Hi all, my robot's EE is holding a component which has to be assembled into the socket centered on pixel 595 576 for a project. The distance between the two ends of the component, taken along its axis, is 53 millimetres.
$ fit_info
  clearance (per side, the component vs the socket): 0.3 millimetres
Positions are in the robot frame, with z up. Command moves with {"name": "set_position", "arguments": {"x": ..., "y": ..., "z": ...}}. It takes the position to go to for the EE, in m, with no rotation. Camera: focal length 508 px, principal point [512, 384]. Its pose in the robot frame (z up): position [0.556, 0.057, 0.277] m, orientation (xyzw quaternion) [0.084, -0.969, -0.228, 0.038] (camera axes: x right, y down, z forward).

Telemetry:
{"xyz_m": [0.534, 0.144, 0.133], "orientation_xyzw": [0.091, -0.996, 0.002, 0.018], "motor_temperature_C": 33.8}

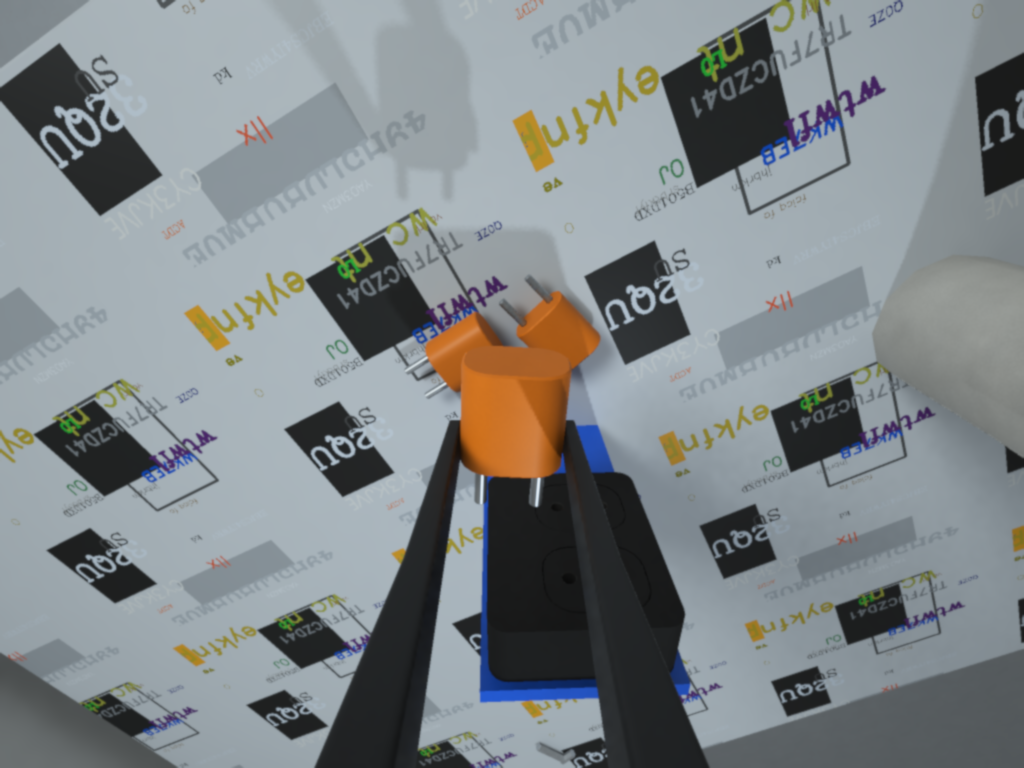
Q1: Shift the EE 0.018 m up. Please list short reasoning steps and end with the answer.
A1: Now at [0.534, 0.144, 0.133]
Move by [0.000, 0.000, 0.018]
x: 0.534 + 0.000 = 0.534
y: 0.144 + 0.000 = 0.144
z: 0.133 + 0.018 = 0.151
So: {"name": "set_position", "arguments": {"x": 0.534, "y": 0.144, "z": 0.151}}
